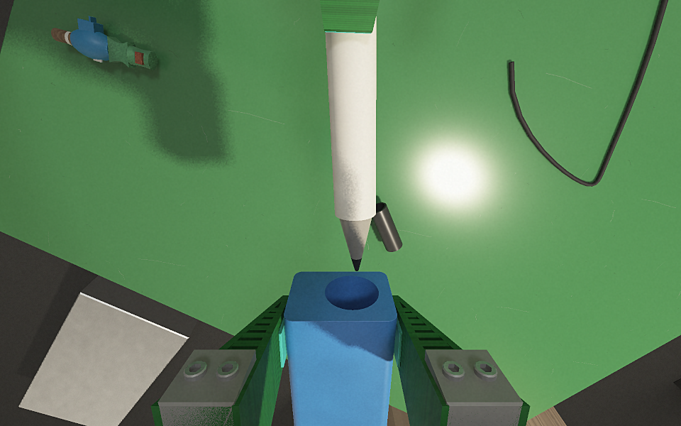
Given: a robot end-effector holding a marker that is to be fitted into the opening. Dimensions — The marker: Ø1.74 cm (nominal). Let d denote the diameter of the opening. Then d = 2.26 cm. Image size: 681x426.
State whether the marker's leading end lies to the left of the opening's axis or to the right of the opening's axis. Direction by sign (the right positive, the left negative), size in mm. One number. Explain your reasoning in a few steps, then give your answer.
Leading end at [356, 270], opening at [351, 291]
Gap along the axis ≈ 1.8 mm
Pushed straight in, it lands at [356, 273]
Its miss has a component of 4.6 px to the right
Scale that way ≈ 2.28 px/mm
Offset = 4.6 / 2.28 = 2.0 mm
Answer: 2.0
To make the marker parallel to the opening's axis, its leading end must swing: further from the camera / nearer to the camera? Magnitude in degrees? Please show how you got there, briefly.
If it were straight, the marker would be seen about 57° from end-on
It's seen about 58° from end-on
Its tail end leans 58 - 57 = 1° further from the camera, so its leading end points nearer to the camera
Answer: 1° further
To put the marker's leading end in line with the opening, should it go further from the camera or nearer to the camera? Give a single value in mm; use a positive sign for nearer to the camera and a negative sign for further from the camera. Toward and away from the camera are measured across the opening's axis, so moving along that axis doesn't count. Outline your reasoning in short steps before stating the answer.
Leading end at [356, 270], opening at [351, 291]
Gap along the axis ≈ 1.8 mm
Pushed straight in, it lands at [356, 273]
Its miss has a component of 17.9 px further from the camera
Scale that way ≈ 1.36 px/mm
Offset = 17.9 / 1.36 = 13.2 mm
Answer: 13.2
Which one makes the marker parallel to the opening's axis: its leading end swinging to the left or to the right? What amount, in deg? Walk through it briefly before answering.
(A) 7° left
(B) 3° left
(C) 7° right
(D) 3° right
Leading end at [356, 270]
50 mm back along its center line: [353, 161]
If it were straight, that would be at [359, 161]
The difference has a component of 5.5 px to the left
At about 2.53 px/mm, that's 5.5 / 2.53 = 2.2 mm
Its tail end leans asin(2.2 / 50) = 3° that way, so its leading end points to the right
Answer: B
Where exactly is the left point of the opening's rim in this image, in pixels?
[324, 290]
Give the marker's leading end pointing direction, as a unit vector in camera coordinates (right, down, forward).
[0.04, 0.94, 0.35]
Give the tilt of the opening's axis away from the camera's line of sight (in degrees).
53
